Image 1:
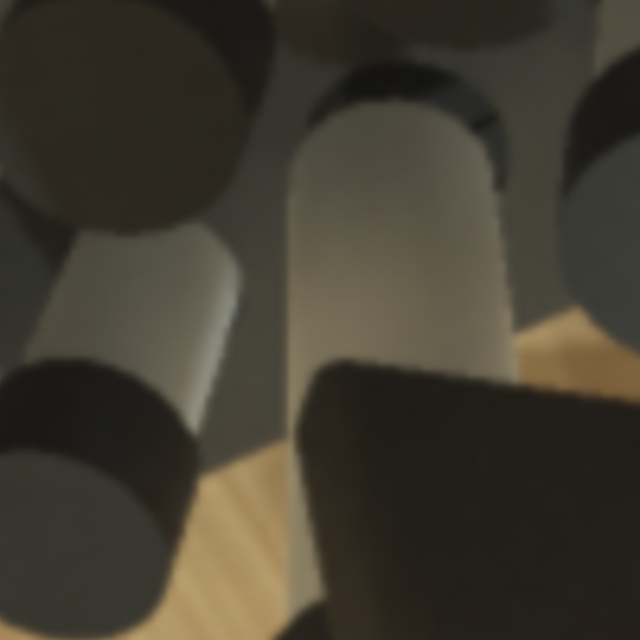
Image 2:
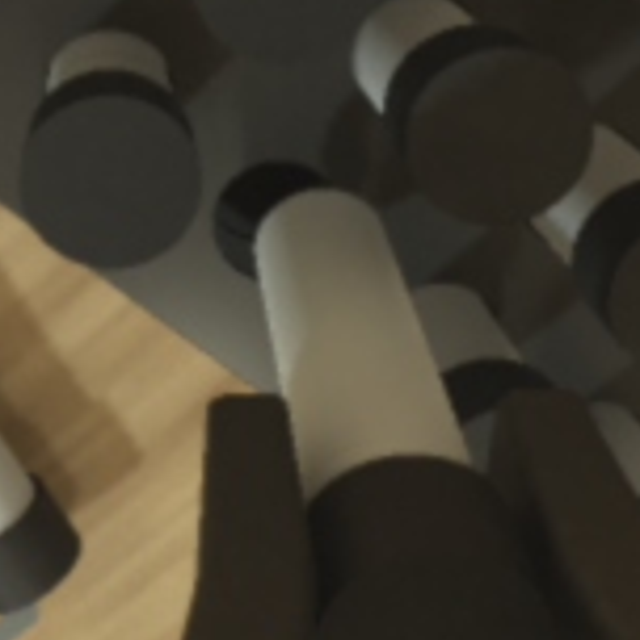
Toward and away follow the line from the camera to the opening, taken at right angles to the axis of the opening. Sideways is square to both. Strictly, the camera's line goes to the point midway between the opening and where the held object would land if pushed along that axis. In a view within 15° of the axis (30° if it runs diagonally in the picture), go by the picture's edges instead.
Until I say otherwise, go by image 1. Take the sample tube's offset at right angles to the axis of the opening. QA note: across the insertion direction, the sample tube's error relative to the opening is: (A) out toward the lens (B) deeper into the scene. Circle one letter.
A

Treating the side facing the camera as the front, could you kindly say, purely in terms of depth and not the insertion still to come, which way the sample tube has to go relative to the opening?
Toward the back

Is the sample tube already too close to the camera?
Yes

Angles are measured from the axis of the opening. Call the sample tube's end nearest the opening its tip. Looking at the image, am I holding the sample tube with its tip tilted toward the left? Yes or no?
Yes

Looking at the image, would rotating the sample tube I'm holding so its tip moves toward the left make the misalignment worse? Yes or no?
Yes

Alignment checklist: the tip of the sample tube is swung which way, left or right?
left

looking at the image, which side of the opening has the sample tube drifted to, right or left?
left

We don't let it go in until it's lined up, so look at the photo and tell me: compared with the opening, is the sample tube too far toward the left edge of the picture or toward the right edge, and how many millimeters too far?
Toward the left edge, 0.7 mm
